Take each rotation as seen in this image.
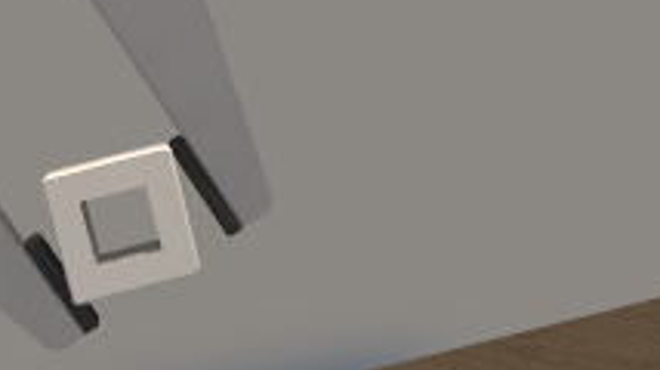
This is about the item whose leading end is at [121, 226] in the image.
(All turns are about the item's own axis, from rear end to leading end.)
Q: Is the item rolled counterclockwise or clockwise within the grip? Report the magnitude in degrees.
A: clockwise, 20°
